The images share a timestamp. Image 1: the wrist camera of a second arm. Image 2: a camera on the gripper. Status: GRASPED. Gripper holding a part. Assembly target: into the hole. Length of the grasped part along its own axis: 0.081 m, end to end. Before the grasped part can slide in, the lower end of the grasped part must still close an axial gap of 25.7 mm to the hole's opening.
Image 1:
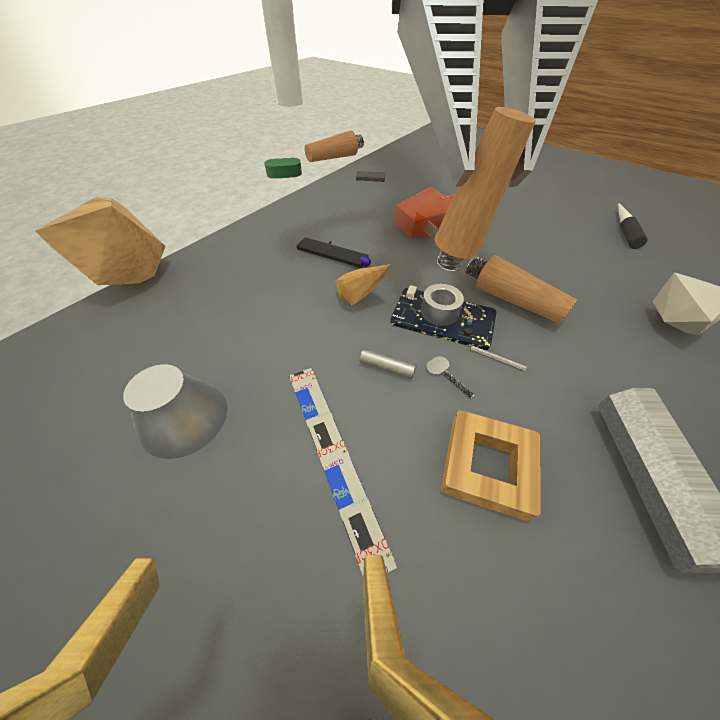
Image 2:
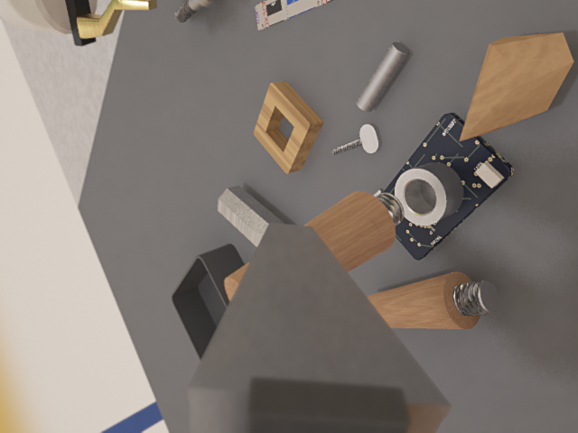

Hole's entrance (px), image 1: (443, 296)
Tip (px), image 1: (447, 264)
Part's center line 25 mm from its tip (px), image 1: (463, 229)
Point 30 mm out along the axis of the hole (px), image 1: (453, 260)
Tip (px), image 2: (390, 208)
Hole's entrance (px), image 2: (419, 197)
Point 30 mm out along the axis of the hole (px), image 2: (380, 214)
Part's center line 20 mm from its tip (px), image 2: (359, 227)
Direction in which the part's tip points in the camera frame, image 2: [0.77, -0.41, 0.49]
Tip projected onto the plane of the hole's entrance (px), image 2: (423, 194)
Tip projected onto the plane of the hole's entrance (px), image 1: (439, 295)
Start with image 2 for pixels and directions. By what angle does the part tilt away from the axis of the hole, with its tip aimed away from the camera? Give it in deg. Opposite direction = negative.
-7
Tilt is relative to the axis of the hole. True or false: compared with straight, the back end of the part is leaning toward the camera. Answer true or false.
false
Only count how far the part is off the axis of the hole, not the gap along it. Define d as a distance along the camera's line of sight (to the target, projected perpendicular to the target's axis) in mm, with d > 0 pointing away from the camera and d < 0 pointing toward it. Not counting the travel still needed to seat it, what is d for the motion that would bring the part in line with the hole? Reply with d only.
3
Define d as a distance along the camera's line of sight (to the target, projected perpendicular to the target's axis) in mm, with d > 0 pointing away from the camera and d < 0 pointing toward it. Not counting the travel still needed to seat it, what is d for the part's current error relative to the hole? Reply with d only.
-3
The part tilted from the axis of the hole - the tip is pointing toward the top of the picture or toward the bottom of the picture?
Up
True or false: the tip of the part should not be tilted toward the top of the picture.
True
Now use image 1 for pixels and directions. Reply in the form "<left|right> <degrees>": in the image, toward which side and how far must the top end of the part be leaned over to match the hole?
left 9
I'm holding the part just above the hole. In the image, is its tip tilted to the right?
No
